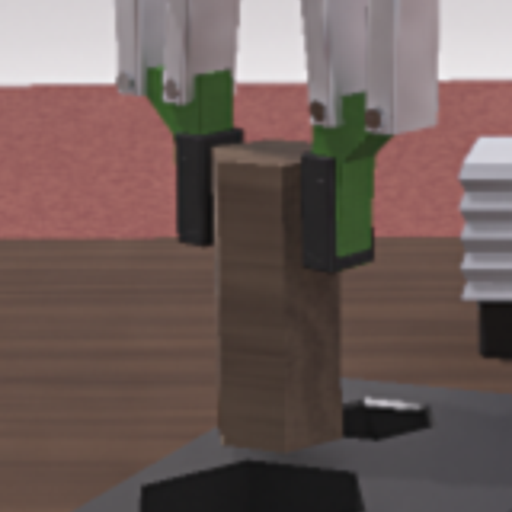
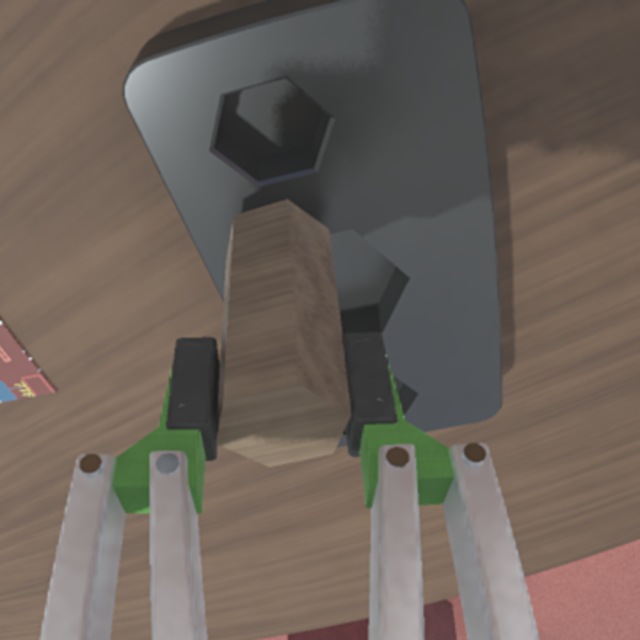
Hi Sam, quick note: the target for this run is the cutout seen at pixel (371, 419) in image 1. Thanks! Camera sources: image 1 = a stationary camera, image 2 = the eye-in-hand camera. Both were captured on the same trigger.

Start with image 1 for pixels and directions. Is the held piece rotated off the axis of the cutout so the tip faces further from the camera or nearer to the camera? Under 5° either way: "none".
none
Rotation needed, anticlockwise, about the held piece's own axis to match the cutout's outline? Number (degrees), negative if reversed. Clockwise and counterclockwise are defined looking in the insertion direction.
-3
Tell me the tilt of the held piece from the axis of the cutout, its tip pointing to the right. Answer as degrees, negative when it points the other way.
-1
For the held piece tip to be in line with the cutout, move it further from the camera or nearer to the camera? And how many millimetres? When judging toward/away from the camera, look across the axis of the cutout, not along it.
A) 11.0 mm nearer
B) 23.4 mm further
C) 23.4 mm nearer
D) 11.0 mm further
B
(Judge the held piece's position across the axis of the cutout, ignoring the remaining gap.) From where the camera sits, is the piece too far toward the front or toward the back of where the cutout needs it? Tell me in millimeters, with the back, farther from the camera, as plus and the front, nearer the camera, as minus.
-23.4 mm
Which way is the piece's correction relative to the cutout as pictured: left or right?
Right
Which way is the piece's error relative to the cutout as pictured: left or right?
Left
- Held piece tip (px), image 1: [279, 431]
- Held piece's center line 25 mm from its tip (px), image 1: [277, 318]
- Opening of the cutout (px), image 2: [270, 134]
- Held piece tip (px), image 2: [276, 243]
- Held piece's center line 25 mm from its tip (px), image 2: [278, 306]
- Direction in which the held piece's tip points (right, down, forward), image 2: [-0.03, -0.75, 0.66]
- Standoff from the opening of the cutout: 5.3 mm
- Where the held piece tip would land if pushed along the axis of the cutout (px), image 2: [276, 232]
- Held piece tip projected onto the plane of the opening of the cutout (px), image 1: [279, 455]
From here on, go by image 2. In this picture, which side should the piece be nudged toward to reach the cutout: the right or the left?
It should be nudged toward the left.
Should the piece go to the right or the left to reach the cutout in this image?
The left
